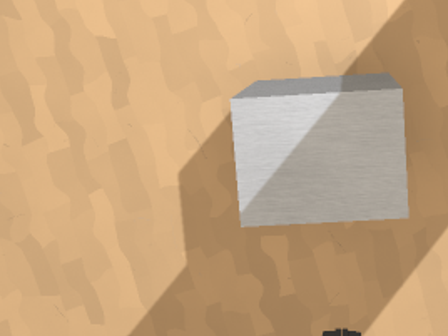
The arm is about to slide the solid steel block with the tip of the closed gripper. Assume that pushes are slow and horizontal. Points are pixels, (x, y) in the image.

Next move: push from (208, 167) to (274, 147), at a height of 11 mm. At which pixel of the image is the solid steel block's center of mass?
(323, 141)

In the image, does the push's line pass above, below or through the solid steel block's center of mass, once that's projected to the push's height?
Through it

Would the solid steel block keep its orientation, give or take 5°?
Yes.
